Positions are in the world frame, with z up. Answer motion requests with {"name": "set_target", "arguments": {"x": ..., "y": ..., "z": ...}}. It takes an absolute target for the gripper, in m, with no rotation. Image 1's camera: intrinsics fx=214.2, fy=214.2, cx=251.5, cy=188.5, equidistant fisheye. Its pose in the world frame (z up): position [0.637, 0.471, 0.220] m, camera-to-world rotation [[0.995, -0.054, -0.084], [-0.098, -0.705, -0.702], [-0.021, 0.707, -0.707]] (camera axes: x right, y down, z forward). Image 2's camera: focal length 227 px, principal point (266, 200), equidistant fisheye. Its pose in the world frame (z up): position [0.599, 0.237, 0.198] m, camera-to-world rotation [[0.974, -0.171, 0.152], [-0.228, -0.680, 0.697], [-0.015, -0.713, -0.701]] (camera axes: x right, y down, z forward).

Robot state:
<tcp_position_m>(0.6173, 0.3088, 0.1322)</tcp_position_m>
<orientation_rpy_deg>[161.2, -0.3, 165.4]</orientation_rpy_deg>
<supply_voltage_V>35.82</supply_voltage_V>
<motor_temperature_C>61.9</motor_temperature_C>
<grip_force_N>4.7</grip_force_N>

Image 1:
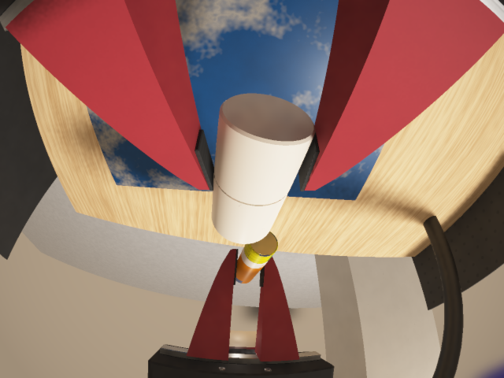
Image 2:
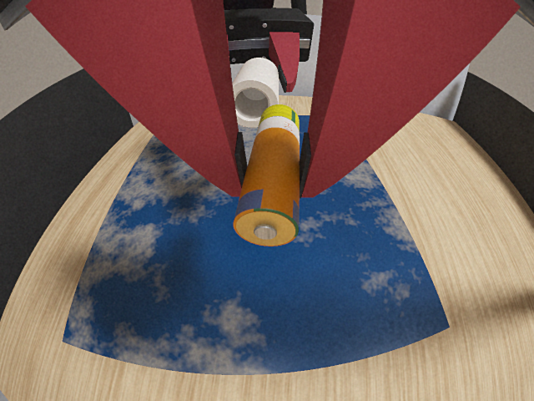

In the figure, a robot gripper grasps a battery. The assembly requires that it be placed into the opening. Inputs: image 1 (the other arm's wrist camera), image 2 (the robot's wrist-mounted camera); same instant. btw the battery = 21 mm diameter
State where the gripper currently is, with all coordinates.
(0.6173, 0.3088, 0.1322)
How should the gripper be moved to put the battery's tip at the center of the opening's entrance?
{"name": "set_target", "arguments": {"x": 0.6067, "y": 0.3382, "z": 0.1324}}
